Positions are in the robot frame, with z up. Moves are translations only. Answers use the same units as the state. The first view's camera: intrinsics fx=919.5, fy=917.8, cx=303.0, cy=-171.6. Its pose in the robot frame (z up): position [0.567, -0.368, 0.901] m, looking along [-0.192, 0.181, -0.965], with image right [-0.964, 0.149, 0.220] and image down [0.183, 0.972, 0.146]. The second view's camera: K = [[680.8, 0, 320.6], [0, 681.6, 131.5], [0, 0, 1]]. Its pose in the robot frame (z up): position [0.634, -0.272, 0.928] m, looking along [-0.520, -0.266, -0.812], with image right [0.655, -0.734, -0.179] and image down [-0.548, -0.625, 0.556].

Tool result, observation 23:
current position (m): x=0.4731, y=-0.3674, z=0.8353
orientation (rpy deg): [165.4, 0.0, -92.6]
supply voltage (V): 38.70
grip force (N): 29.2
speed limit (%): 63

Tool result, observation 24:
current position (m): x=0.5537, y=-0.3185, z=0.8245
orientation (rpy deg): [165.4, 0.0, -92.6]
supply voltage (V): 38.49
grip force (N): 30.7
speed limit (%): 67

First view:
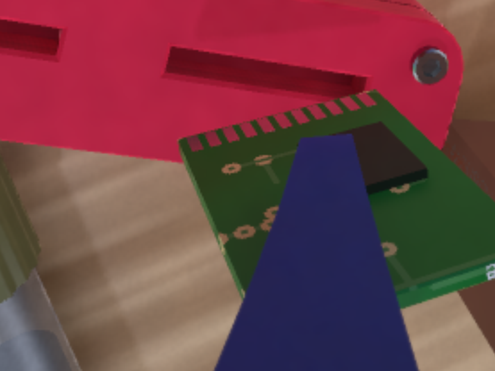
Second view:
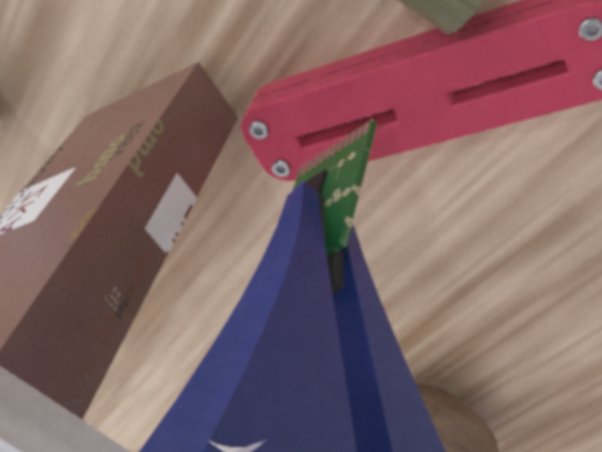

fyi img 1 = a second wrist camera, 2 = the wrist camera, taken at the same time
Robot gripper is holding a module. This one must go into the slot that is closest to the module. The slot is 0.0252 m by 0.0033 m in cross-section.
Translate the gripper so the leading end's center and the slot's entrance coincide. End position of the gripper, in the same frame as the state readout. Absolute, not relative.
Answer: x=0.5531, y=-0.3199, z=0.8161

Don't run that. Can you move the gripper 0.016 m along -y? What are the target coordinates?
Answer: x=0.5537, y=-0.3345, z=0.8245

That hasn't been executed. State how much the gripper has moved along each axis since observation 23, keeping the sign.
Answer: x=0.0806, y=0.0489, z=-0.0108
